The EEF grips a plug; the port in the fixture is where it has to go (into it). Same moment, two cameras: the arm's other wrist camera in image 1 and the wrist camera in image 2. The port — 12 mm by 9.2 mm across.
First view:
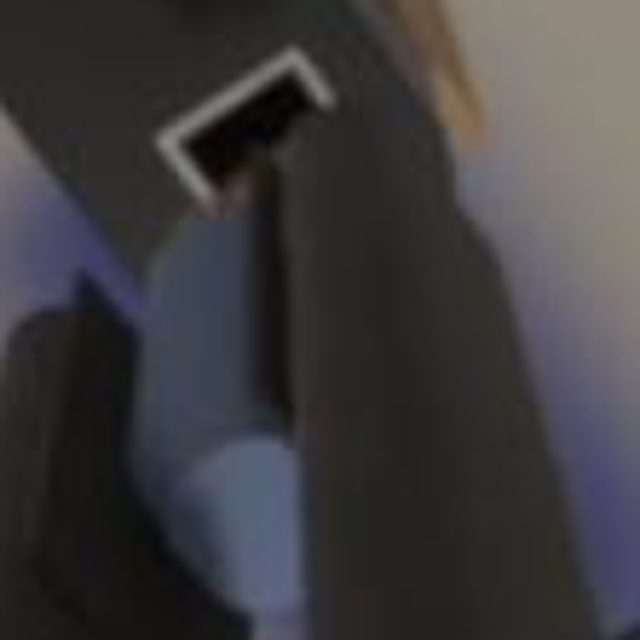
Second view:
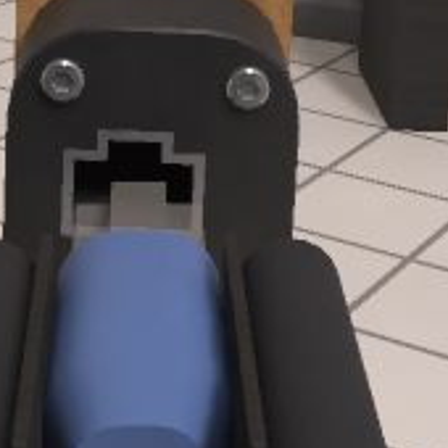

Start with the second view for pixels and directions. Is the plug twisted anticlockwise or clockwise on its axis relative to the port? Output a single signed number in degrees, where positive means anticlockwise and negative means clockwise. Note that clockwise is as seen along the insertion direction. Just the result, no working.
+3
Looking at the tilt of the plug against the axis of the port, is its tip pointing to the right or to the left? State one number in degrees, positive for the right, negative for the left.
0
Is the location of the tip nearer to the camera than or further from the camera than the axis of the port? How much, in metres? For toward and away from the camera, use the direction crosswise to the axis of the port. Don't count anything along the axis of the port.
Nearer, 0.001 m
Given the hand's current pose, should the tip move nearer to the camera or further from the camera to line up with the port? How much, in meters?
Further, 0.001 m
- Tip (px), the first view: [257, 208]
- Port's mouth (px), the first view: [256, 135]
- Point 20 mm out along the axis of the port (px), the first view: [257, 238]
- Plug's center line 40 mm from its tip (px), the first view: [260, 494]
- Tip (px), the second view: [138, 237]
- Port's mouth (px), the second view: [132, 195]
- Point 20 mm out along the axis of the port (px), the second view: [132, 280]
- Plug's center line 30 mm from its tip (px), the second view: [138, 397]
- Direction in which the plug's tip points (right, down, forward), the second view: [0.00, -0.21, 0.98]
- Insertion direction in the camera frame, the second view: [0.00, -0.21, 0.98]
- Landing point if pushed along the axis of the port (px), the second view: [138, 187]
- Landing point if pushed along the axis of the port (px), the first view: [257, 147]
